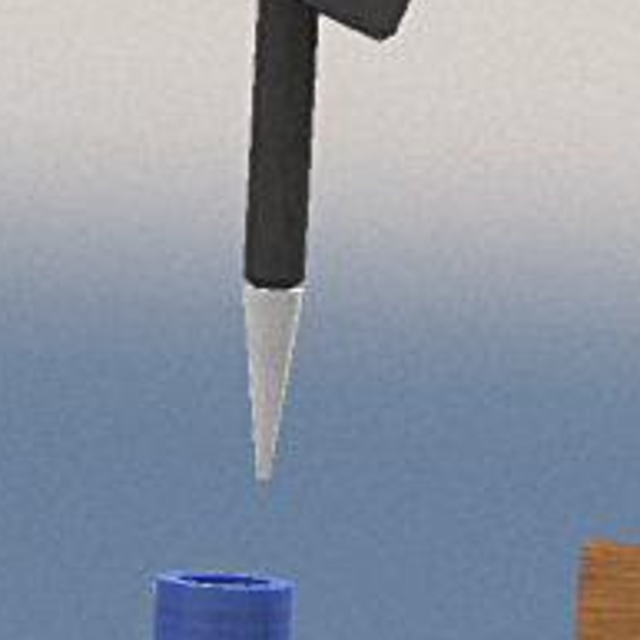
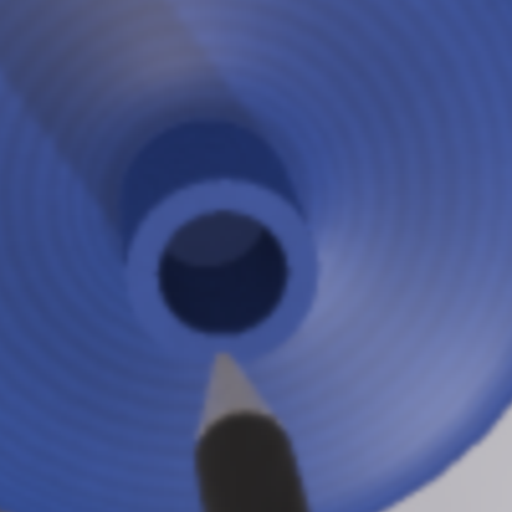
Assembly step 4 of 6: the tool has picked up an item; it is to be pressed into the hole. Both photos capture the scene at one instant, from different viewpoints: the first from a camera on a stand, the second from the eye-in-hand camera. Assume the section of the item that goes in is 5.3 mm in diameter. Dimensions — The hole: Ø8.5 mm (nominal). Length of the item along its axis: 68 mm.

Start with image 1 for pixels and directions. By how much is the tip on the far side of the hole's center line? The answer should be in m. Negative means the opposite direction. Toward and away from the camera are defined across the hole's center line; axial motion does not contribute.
0.000
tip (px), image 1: [263, 478]
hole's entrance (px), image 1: [225, 580]
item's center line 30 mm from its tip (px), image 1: [281, 140]
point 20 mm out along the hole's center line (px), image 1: [237, 357]
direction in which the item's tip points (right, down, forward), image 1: [-0.06, 0.99, 0.14]
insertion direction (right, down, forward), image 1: [-0.07, 0.99, 0.14]
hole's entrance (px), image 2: [222, 274]
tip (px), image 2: [223, 360]
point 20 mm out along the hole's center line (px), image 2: [245, 368]
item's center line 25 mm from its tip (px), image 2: [253, 502]
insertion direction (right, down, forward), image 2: [-0.01, -0.17, 0.99]
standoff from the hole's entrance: 0.009 m
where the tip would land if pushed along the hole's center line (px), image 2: [214, 316]
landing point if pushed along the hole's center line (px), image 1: [257, 582]
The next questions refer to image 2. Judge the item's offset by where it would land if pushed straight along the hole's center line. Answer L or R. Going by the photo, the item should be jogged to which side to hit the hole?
R
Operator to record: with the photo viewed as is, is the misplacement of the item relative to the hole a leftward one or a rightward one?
Leftward
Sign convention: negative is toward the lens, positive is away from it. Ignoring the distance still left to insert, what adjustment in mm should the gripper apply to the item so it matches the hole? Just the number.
-3
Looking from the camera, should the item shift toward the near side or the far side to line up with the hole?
Near side
